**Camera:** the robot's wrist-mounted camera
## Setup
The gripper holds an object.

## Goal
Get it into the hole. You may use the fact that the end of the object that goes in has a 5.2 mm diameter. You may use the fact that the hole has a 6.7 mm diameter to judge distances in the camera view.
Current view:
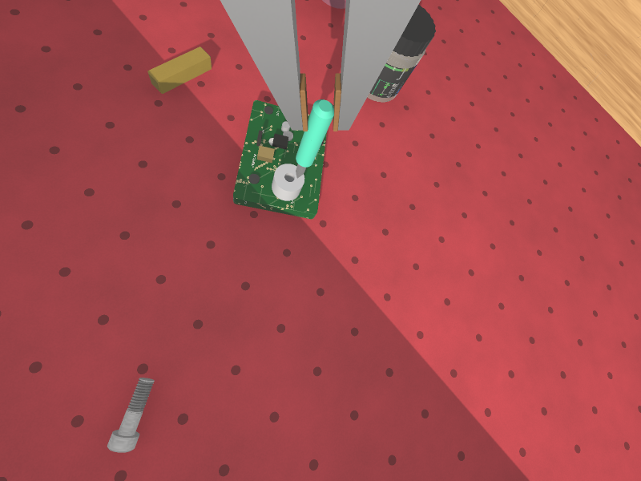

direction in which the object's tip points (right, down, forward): [-0.26, 0.29, 0.92]
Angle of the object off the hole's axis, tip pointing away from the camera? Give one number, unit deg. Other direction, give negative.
0
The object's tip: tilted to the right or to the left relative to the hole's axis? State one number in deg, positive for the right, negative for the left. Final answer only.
0
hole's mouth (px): (289,177)
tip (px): (297,177)
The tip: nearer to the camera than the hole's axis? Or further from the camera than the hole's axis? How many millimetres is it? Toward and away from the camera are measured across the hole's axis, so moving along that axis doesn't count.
2.8 mm nearer
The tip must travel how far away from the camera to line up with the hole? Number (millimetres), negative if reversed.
2.8
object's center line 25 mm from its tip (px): (305,155)
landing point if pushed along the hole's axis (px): (295,183)
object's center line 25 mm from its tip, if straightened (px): (305,155)
